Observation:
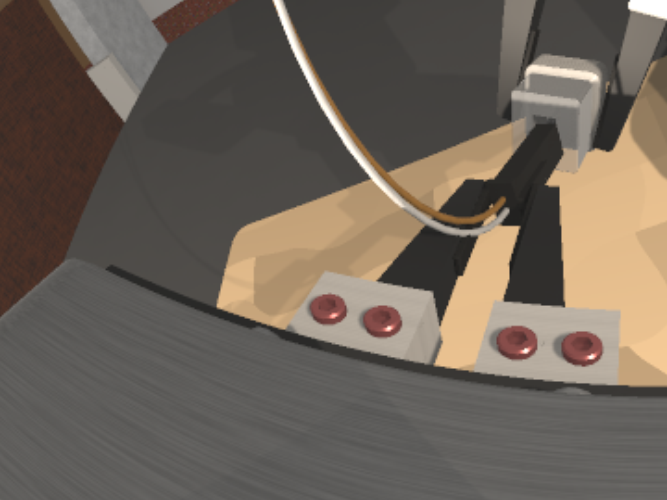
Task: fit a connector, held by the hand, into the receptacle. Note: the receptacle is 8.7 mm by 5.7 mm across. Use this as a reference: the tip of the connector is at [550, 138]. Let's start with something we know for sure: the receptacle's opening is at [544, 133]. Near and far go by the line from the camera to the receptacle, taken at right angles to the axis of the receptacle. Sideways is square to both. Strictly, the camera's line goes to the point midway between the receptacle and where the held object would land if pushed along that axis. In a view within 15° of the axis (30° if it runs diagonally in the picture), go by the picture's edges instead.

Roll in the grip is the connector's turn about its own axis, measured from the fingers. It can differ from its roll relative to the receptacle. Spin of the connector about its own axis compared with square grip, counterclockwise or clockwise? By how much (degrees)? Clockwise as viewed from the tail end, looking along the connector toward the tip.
13° counterclockwise
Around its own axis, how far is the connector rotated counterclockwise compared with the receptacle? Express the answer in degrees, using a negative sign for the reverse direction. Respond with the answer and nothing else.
14
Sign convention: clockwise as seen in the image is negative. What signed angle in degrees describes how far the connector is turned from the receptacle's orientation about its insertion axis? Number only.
14
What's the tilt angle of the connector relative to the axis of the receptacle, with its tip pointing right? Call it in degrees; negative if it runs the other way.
0
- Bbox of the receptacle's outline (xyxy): [532, 114, 556, 151]
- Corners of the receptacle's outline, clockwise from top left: [532, 114], [556, 118], [555, 151], [532, 147]
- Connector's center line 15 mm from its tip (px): [528, 170]
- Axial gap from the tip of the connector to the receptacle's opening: 1.4 mm
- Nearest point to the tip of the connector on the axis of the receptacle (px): [542, 136]
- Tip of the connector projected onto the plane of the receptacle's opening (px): [552, 136]
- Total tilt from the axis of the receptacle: 0°
